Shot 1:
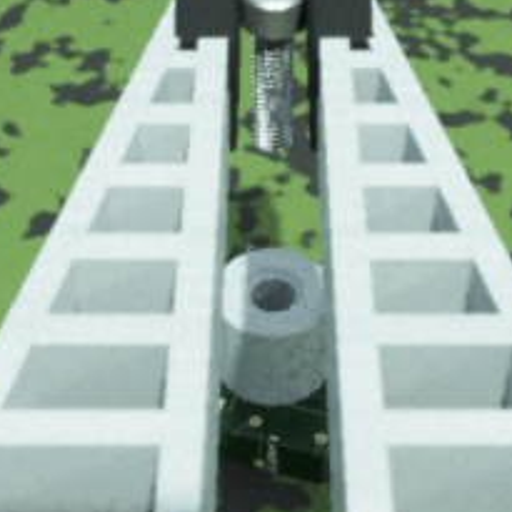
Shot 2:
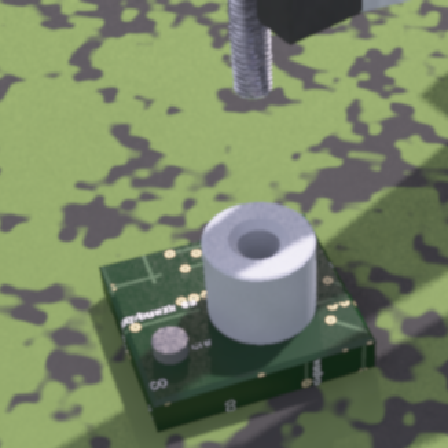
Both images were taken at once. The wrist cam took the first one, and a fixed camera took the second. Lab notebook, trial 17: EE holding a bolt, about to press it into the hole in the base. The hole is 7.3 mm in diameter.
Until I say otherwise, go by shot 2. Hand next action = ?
It's lined up and straight, so slide it straight in.
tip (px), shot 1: (273, 140)
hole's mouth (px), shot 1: (273, 289)
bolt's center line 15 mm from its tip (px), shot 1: (273, 57)
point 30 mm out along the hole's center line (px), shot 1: (273, 143)
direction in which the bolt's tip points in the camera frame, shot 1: [0.00, 0.85, 0.53]
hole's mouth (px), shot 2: (258, 238)
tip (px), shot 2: (253, 88)
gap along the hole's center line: 31 mm
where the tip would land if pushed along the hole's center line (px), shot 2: (261, 237)
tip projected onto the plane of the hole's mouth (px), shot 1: (272, 291)
